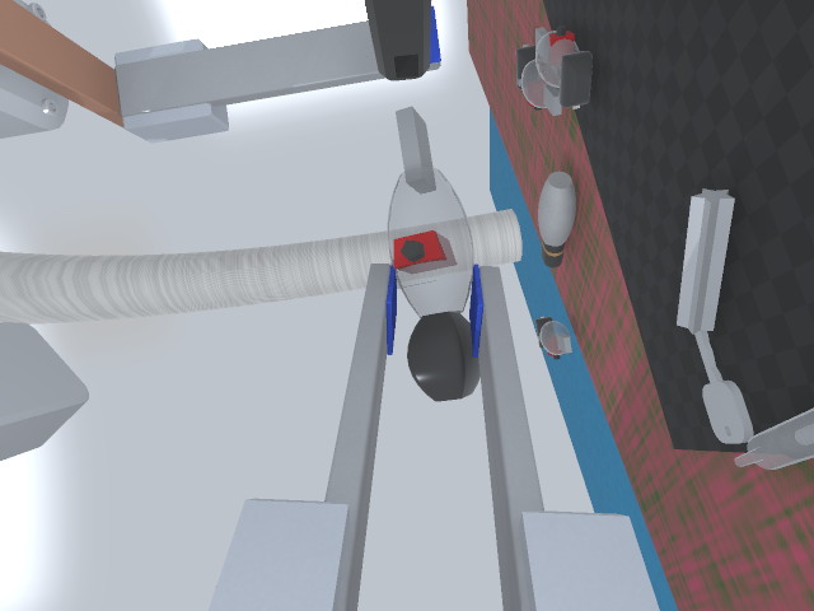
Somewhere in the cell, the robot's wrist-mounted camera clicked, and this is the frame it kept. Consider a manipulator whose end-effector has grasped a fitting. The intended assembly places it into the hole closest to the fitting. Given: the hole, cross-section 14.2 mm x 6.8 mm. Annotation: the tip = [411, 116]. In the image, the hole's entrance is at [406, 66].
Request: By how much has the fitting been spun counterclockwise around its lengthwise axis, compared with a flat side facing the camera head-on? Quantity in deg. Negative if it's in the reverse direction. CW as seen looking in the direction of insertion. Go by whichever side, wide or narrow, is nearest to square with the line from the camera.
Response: 16

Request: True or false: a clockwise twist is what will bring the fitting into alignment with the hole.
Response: True

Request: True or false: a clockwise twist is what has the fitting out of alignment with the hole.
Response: False

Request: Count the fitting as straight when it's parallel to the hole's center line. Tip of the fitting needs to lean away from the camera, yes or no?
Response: No

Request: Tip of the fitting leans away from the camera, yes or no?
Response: Yes

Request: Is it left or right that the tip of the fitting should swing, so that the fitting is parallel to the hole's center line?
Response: right

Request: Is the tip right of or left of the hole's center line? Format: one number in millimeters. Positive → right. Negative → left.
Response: 0

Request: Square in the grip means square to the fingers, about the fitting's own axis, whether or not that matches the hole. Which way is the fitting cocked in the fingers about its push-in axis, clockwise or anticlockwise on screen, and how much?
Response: anticlockwise, 18°

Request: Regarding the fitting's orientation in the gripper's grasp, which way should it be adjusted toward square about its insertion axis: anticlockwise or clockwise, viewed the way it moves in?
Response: Clockwise

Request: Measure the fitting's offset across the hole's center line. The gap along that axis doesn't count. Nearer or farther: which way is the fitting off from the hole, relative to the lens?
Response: Nearer

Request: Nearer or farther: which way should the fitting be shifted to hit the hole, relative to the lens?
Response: Farther

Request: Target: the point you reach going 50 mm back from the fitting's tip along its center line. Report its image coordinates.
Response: [437, 287]

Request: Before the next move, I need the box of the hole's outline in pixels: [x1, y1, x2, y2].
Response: [393, 54, 418, 78]

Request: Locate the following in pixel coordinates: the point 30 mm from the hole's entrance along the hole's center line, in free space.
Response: [415, 169]

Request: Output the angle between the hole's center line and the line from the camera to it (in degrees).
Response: 66 deg

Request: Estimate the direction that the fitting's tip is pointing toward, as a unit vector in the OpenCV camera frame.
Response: [-0.15, -0.98, 0.11]

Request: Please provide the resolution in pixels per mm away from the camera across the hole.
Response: 1.5

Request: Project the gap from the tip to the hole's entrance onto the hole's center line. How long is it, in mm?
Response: 16 mm

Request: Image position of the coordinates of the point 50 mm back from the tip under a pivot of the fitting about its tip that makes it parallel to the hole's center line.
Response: [426, 290]

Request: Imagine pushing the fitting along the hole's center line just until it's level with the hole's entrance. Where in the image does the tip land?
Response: [406, 62]

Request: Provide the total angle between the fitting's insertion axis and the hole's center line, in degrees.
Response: 7 deg
